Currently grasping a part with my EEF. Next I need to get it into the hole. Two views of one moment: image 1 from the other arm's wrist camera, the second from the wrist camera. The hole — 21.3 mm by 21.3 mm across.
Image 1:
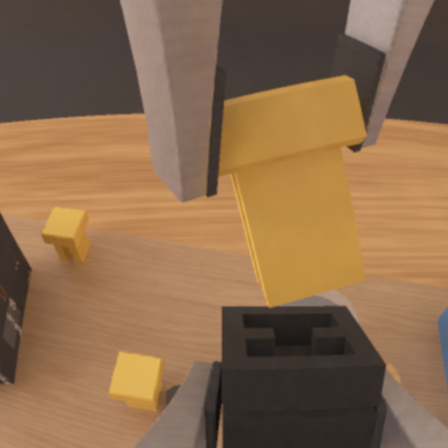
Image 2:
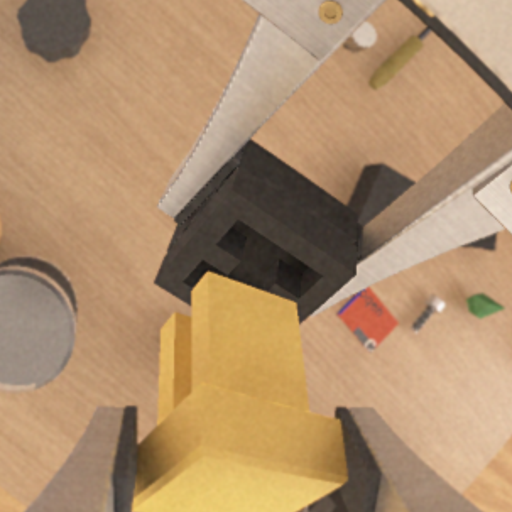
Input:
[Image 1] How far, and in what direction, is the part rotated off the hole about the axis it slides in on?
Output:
3.2 degrees counterclockwise
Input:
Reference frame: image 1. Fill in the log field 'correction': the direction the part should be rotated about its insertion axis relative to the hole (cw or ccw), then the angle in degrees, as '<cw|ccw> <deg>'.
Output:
cw 3.2
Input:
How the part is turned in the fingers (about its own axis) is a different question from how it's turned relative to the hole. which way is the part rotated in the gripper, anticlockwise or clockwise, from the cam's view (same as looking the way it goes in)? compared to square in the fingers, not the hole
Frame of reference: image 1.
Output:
clockwise
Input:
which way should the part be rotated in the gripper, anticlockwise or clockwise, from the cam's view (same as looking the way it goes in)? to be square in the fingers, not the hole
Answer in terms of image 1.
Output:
anticlockwise
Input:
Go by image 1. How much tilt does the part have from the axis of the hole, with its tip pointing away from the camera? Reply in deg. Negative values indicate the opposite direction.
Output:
2.4
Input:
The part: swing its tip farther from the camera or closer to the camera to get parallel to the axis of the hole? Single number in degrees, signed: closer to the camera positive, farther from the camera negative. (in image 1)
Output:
2.4
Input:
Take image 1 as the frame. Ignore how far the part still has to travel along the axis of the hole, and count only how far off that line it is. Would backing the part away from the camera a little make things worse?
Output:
Yes
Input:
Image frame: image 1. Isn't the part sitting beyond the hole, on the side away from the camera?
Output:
Yes
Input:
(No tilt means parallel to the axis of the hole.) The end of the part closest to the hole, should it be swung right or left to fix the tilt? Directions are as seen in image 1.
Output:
It should be swung left.
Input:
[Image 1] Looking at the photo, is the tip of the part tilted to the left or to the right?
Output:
To the right.
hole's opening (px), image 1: [294, 332]
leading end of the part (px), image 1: [306, 279]
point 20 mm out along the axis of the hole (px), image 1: [299, 240]
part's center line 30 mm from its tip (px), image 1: [274, 136]
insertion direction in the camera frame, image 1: [-0.02, 0.96, 0.27]
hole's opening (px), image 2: [251, 279]
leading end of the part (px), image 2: [227, 316]
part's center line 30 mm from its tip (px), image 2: [232, 455]
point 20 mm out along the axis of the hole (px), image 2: [235, 348]
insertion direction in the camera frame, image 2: [0.25, -0.62, 0.75]
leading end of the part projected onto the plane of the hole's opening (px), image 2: [236, 279]
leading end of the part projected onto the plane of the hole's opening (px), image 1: [303, 328]
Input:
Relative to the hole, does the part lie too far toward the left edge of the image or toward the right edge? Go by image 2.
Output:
It lies too far toward the left edge.
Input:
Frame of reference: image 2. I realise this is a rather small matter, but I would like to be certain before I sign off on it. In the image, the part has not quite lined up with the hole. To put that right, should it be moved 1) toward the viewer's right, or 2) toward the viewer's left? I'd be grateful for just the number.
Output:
1
